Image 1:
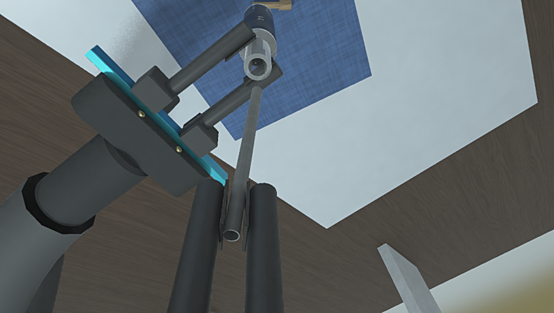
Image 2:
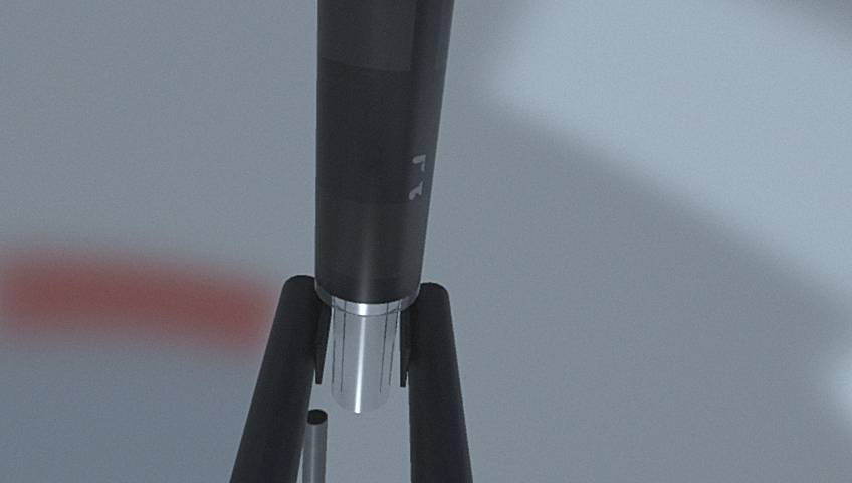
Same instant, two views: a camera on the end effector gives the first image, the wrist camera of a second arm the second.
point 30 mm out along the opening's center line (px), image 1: (257, 87)

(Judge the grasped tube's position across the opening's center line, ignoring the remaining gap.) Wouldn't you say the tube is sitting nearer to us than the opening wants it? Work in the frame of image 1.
No

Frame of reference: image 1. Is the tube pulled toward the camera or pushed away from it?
pushed
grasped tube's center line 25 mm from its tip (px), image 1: (253, 111)
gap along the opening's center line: 1 mm
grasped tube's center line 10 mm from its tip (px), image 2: (314, 446)

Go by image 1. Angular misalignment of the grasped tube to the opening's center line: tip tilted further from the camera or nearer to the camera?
nearer
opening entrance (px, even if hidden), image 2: (360, 389)
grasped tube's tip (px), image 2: (315, 416)
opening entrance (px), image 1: (257, 67)
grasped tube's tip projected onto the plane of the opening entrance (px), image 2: (315, 413)
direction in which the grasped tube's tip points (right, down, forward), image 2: [0.11, -0.91, -0.39]
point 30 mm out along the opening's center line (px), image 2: (355, 463)
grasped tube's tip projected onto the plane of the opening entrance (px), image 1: (257, 90)
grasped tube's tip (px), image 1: (257, 90)

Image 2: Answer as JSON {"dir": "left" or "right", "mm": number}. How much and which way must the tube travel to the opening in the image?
{"dir": "right", "mm": 12}

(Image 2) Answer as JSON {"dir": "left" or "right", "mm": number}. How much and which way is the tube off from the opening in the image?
{"dir": "left", "mm": 12}
